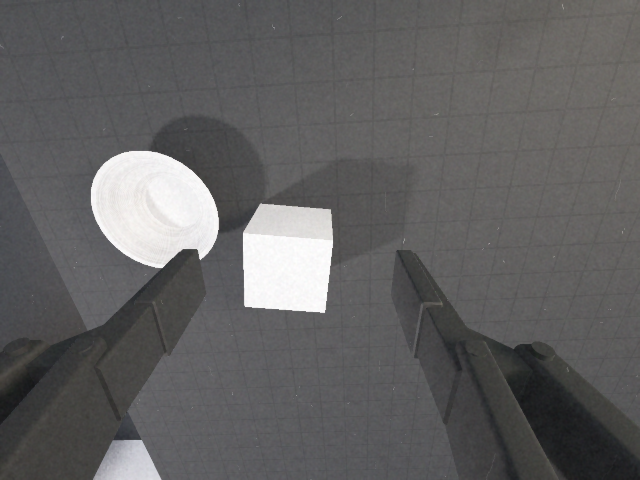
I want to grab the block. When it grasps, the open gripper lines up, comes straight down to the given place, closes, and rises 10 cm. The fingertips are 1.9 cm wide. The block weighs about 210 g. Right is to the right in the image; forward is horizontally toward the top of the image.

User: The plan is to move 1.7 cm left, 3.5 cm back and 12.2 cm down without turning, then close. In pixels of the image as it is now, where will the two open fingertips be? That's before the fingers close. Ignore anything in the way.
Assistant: (242, 231) and (336, 231)

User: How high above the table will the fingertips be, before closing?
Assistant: 2.1 cm

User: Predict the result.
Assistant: It's held firmly, and lifts cleanly.
